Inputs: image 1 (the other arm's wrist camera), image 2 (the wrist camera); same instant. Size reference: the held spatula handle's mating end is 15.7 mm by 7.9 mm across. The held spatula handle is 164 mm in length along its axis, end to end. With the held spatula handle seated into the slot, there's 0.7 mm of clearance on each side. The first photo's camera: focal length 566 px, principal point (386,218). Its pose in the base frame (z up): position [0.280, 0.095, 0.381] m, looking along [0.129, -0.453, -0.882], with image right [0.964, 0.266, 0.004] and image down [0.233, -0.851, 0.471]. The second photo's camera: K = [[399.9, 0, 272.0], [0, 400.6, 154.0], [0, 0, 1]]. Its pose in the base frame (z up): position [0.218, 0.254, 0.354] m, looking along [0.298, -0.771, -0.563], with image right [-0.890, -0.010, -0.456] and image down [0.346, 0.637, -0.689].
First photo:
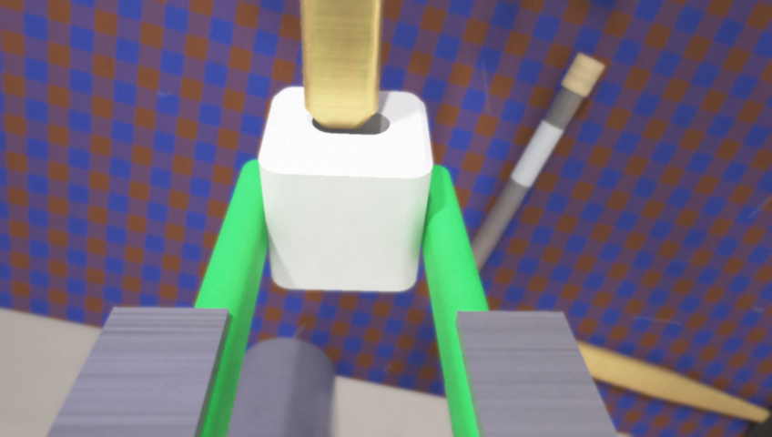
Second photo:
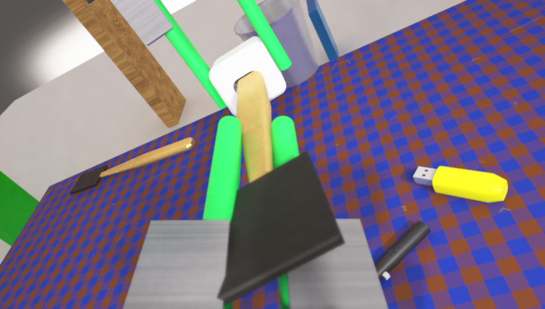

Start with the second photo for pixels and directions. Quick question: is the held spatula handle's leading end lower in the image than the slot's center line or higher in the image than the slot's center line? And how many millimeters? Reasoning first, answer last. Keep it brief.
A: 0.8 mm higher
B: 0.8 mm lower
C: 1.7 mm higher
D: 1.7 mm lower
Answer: Leading end at (250,79), slot at (247,82)
Gap along the axis ≈ 0.2 mm
Pushed straight in, it lands at (250,79)
Its miss has a component of 3.0 px toward the top of the picture
Scale that way ≈ 1.78 px/mm
Offset = 3.0 / 1.78 = 1.7 mm
Answer: C
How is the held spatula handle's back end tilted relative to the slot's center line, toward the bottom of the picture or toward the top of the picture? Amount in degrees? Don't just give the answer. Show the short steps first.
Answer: Leading end at (250,79)
50 mm back along its center line: (252,105)
If it were straight, that would be at (250,101)
The difference has a component of 3.6 px toward the bottom of the picture
At about 2.19 px/mm, that's 3.6 / 2.19 = 1.6 mm
Its back end leans asin(1.6 / 50) = 2° that way, so its leading end points toward the top of the picture
Answer: down, 2°
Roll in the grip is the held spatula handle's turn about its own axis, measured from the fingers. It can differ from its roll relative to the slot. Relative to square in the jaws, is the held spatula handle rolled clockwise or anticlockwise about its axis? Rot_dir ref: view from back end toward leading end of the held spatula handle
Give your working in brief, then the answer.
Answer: Across its leading end, its midline runs from (243,84) to (257,75)
Square in the fingers, that would run from (241,79) to (258,79)
So it's rolled about 31° anticlockwise
Answer: anticlockwise
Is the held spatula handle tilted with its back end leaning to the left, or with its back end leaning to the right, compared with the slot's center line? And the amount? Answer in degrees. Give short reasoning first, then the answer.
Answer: Leading end at (250,79)
50 mm back along its center line: (252,105)
If it were straight, that would be at (250,101)
The difference has a component of 2.2 px to the right
At about 2.24 px/mm, that's 2.2 / 2.24 = 1.0 mm
Its back end leans asin(1.0 / 50) = 1° that way, so its leading end points to the left
Answer: right, 1°
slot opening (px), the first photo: (351,122)
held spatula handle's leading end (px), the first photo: (341,122)
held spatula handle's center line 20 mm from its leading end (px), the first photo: (341,33)
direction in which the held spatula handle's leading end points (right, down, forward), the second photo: [-0.08, -0.40, 0.92]
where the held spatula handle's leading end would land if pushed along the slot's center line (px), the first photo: (341,123)
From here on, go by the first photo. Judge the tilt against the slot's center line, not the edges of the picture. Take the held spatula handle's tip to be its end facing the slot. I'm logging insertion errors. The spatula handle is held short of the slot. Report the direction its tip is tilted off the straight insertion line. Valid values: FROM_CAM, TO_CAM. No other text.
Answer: TO_CAM
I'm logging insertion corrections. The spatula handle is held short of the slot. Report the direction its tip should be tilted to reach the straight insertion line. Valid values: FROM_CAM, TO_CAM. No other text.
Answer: FROM_CAM
